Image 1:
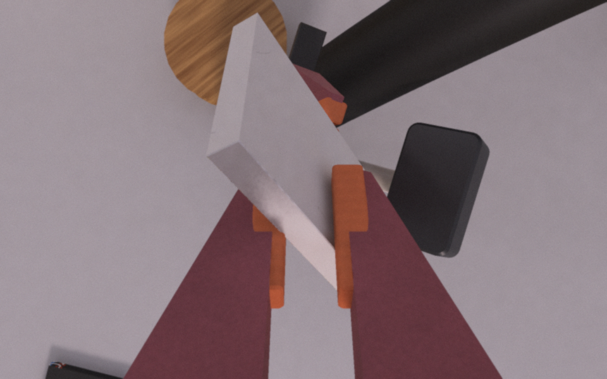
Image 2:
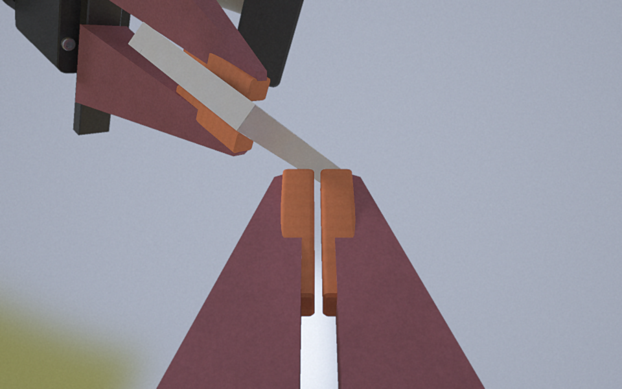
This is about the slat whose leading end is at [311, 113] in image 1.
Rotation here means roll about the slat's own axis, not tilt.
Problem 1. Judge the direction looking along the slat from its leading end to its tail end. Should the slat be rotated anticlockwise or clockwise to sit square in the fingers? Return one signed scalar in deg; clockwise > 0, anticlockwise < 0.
-30
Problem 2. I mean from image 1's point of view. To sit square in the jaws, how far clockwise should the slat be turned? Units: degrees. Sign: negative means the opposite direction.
30
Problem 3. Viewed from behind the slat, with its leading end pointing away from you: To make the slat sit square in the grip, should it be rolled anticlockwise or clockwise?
Clockwise
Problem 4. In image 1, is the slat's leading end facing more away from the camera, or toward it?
Away
